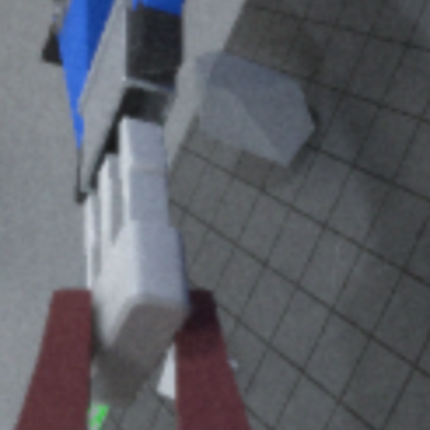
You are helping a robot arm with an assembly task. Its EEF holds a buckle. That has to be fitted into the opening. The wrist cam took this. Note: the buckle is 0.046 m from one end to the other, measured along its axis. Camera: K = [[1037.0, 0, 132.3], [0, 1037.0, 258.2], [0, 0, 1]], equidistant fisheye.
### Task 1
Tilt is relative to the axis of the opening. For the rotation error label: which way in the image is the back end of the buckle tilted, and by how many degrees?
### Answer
Right, 2°
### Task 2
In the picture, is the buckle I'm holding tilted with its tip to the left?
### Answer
Yes
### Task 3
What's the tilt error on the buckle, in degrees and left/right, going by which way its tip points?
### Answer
2° left
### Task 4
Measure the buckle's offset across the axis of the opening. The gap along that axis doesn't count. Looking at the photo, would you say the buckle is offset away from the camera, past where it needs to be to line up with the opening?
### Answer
No
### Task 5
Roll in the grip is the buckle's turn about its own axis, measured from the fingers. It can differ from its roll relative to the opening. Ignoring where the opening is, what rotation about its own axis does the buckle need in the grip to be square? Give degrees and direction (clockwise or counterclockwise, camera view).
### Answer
19° counterclockwise
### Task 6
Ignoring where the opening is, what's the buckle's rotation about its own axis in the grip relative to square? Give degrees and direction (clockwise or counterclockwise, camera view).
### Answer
19° clockwise
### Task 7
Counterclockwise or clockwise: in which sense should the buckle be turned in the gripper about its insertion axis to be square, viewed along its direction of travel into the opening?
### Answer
Counterclockwise
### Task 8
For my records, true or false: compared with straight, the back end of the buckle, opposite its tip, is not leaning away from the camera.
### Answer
False
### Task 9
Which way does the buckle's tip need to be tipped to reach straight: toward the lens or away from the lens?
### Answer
Away from the lens, by 6°.
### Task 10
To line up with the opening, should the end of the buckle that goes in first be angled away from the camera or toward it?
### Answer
away
